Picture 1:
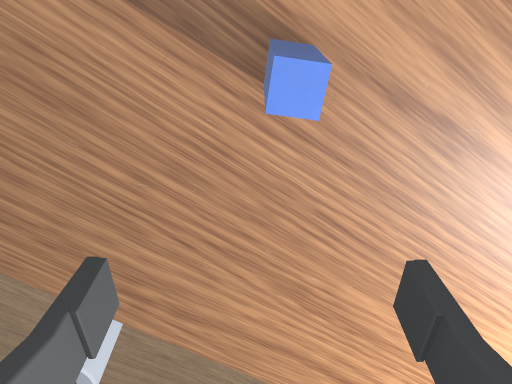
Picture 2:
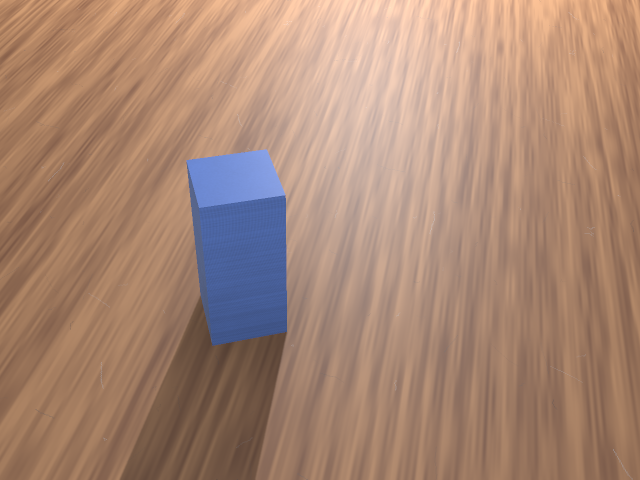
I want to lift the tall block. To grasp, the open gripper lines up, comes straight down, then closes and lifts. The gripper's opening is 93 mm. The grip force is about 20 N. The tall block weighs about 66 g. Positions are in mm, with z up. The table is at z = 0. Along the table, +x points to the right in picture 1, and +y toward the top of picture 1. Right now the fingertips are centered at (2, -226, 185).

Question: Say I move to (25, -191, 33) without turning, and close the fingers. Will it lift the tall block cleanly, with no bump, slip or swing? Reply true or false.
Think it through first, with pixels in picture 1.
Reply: Open fingertips: (221, 71) and (363, 72)
Their height above the table: 33 mm
Way in: clear.
The fingers overlap it by 39 mm from their tips.
Width at the pads: 34 mm
Once gripped, the pads press on it head-on.
Weight: about 66 g
Center of mass: (292, 75), 1 mm horizontally from the middle of where it's gripped
The pads can hold that.
Answer: true

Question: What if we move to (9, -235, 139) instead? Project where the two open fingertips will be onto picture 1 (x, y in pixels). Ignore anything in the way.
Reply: (170, 222) and (374, 224)

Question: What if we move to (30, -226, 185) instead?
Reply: (199, 281) and (484, 284)

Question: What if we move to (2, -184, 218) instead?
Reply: (1, 244) and (510, 248)

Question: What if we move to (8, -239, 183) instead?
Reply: (143, 303) and (406, 306)

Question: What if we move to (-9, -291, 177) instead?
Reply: (127, 373) and (336, 375)
